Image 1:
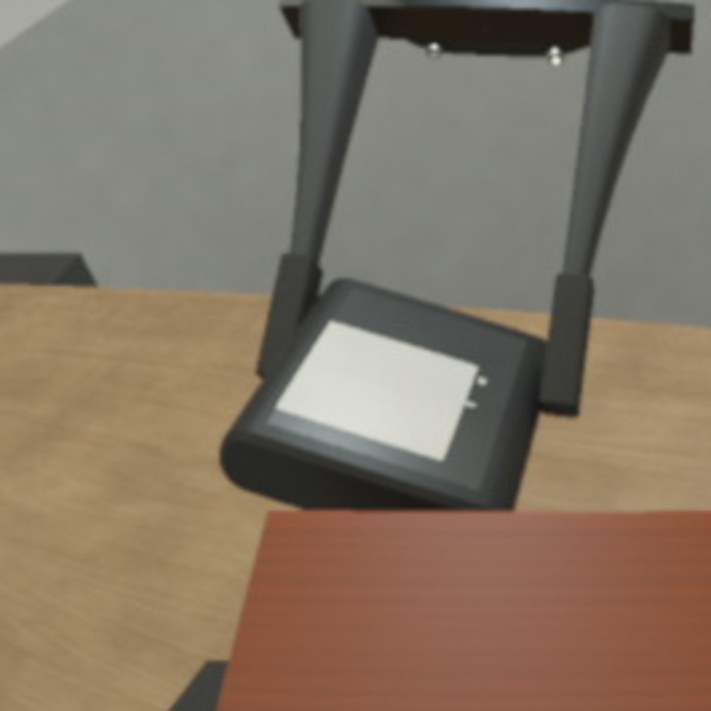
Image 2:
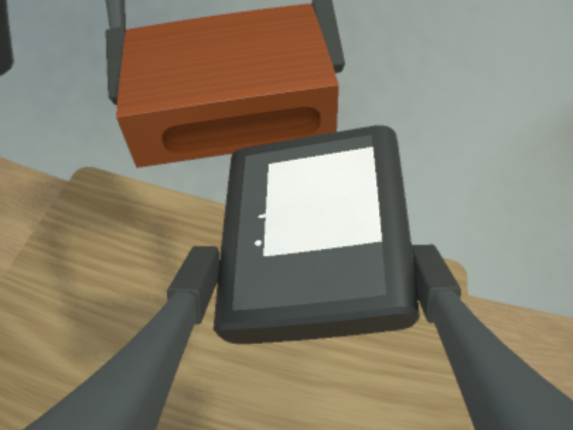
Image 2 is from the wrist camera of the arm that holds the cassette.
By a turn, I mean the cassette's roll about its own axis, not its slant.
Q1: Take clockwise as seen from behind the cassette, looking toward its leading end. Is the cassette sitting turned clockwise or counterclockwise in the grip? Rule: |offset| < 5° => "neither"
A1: Counterclockwise

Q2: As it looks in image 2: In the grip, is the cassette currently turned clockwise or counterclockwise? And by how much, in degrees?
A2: 14° counterclockwise

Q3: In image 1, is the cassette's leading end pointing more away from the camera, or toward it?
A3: Toward

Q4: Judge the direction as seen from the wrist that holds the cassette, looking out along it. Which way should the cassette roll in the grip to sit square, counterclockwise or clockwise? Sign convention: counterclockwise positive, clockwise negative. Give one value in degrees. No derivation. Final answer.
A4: -14
